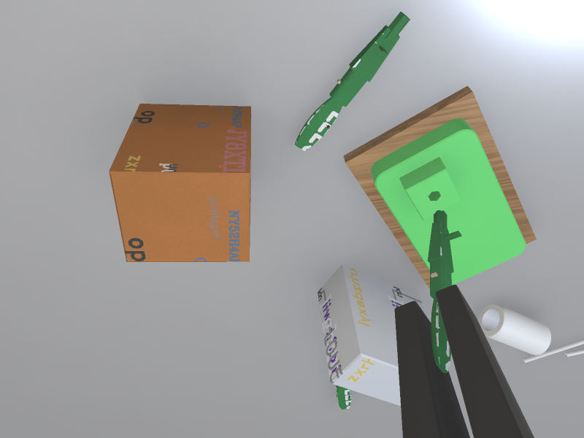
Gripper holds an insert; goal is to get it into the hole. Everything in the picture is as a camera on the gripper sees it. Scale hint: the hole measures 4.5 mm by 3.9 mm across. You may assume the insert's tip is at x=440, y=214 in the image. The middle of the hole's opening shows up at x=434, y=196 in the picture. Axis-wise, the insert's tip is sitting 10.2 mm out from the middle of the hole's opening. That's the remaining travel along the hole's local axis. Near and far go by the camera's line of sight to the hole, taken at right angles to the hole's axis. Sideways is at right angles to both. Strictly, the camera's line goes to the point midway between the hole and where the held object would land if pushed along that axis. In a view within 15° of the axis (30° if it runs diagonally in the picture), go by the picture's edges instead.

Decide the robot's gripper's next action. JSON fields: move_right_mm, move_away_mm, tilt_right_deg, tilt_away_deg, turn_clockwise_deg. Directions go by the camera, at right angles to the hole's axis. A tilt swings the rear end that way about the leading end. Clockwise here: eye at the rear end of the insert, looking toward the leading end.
{"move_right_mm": 1.0, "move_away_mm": 0.5, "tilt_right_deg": 17, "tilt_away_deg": 0, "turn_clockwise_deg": 7}
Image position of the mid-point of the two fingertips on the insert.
x=434, y=310
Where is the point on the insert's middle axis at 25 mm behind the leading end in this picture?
x=440, y=274
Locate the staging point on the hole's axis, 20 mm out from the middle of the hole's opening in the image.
x=453, y=232
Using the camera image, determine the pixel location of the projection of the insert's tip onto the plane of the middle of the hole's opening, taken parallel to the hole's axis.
x=431, y=196
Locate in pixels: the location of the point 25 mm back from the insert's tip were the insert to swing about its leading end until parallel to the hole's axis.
x=466, y=266
